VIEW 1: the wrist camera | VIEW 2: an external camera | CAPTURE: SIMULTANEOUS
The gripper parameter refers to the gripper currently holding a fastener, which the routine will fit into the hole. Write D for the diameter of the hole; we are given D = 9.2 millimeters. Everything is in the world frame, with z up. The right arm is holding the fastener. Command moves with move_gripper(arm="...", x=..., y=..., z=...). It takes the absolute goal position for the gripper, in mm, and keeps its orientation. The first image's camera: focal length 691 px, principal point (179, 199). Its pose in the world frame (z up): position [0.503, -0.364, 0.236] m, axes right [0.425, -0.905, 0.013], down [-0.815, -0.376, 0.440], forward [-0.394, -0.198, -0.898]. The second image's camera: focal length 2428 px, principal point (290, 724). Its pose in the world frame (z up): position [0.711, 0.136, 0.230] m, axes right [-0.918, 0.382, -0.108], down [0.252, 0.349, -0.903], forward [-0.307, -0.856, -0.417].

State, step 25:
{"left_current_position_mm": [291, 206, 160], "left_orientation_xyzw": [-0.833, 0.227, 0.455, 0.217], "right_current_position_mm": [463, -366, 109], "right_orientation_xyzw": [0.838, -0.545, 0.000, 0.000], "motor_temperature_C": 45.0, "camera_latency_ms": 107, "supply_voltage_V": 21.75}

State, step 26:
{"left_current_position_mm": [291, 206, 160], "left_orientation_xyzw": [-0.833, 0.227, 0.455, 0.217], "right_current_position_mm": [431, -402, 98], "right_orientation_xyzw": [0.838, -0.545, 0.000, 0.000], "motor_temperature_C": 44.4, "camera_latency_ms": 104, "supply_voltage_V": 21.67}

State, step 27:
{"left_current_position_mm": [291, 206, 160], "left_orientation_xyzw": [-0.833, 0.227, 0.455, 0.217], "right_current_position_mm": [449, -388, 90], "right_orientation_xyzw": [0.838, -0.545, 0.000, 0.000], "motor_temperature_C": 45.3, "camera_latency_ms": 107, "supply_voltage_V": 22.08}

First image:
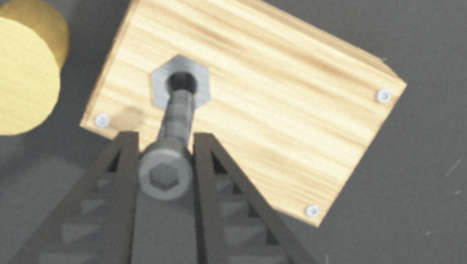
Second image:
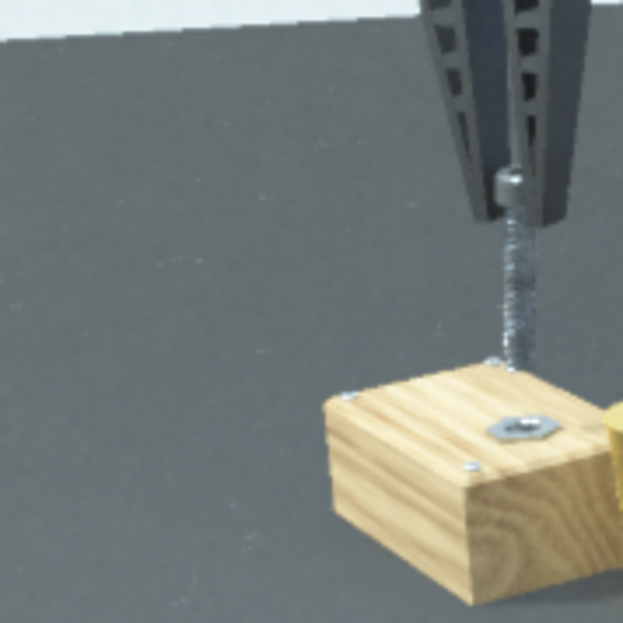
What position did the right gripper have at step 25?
[463, -366, 109]
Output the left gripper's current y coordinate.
206 mm
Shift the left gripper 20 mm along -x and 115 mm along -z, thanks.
move_gripper(arm="left", x=271, y=206, z=45)
